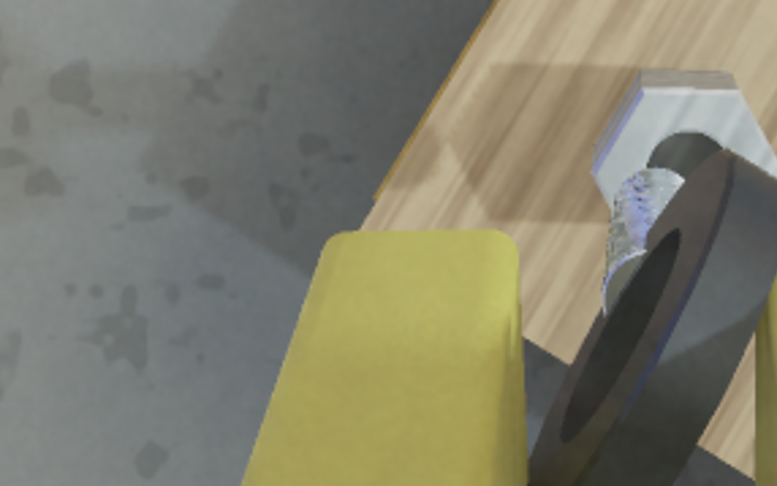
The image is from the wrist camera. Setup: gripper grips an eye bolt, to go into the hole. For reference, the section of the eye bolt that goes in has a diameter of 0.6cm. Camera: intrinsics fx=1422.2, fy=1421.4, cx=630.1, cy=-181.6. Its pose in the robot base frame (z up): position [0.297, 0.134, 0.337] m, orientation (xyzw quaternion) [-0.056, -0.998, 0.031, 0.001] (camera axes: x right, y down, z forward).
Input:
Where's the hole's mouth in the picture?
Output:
[689, 175]

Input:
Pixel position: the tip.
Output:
[655, 208]

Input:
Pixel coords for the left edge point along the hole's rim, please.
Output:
[645, 175]

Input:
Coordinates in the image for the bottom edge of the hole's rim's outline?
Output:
[689, 219]

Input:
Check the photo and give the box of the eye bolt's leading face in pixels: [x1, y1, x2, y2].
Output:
[614, 167, 697, 249]

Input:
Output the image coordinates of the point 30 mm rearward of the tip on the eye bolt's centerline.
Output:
[649, 391]

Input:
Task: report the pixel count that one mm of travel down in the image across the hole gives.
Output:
13.7

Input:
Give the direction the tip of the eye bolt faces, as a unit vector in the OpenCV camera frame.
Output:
[0.03, -0.02, 1.00]

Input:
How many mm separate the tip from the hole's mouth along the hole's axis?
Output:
Unclear from nearly end-on: roughly 0 to 11 mm. A look from the side would settle it.

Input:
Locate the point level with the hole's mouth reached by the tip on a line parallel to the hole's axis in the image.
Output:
[654, 189]

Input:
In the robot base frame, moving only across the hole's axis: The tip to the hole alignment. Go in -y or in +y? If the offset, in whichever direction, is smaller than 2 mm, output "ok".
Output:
ok

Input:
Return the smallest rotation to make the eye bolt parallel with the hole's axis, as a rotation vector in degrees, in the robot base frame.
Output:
[4, -2, 0]

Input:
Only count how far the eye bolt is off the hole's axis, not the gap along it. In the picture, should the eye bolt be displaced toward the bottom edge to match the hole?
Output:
No

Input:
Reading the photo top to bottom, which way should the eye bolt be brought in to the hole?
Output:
Toward the top

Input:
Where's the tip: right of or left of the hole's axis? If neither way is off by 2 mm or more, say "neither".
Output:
Left

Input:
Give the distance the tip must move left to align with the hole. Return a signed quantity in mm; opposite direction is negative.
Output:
-2.6

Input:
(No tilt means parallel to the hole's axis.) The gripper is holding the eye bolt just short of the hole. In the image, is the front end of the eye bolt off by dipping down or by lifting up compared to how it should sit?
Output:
up

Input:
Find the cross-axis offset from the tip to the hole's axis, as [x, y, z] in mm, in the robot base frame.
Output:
[-2.7, -0.7, 0.0]
